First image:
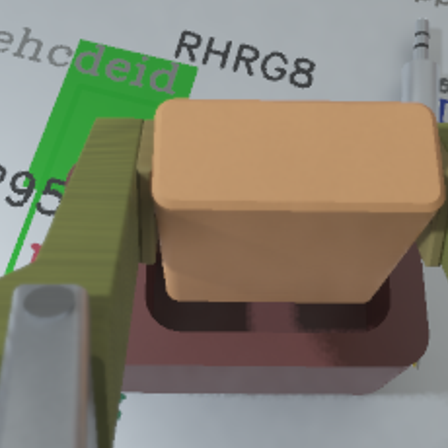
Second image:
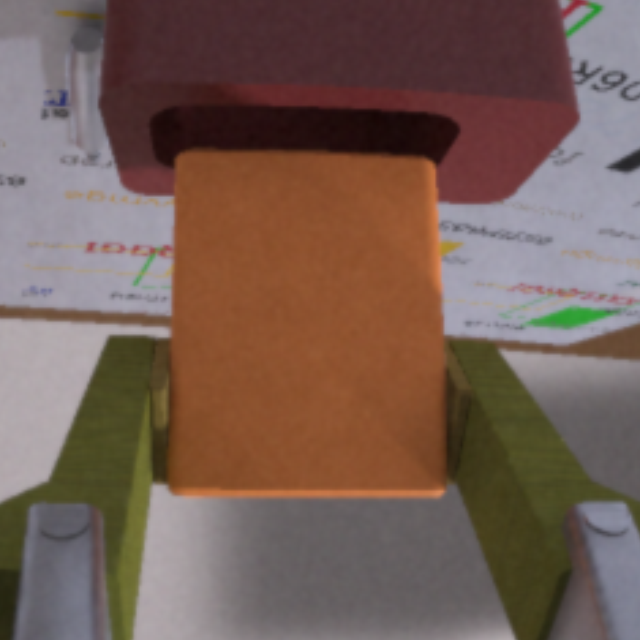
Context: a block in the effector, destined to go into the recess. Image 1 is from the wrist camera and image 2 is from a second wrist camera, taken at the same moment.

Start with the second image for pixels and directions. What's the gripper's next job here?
It's lined up and straight, so slide it straight in.
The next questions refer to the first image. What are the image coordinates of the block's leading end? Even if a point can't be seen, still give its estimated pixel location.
[269, 260]
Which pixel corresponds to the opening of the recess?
[267, 268]
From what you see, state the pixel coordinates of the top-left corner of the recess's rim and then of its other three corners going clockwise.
[148, 207], [383, 210], [393, 333], [143, 331]
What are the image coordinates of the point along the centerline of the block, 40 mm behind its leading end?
[293, 170]
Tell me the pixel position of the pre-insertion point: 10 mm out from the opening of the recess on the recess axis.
[271, 251]
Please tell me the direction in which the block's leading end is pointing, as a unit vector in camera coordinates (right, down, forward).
[-0.02, 0.41, 0.91]
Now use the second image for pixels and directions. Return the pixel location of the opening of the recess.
[303, 142]
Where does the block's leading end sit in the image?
[303, 170]
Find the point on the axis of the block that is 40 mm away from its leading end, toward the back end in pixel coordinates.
[305, 452]
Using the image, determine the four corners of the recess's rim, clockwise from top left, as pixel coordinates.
[144, 104], [471, 115], [431, 178], [156, 172]
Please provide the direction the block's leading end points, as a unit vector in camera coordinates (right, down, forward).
[0.01, -0.99, 0.15]
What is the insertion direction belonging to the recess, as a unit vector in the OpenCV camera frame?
[0.01, -0.99, 0.16]
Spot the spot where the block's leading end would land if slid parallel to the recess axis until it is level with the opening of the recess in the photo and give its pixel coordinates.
[302, 143]
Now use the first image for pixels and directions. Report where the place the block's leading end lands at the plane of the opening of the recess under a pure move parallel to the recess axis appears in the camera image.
[267, 267]
